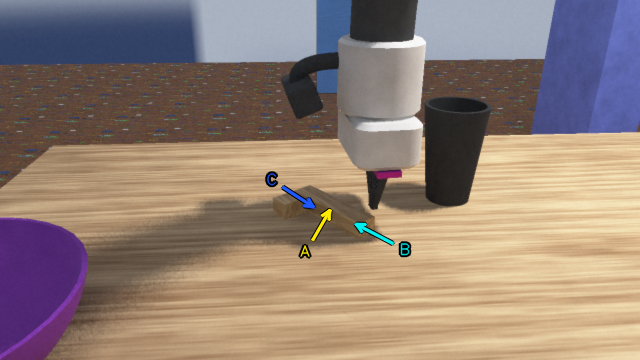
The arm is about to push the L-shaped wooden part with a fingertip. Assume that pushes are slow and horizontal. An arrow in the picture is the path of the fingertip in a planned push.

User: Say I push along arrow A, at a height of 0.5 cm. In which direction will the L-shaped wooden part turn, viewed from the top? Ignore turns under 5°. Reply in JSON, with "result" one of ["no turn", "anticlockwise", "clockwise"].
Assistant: {"result": "anticlockwise"}

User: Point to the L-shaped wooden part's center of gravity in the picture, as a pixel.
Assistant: (322, 208)
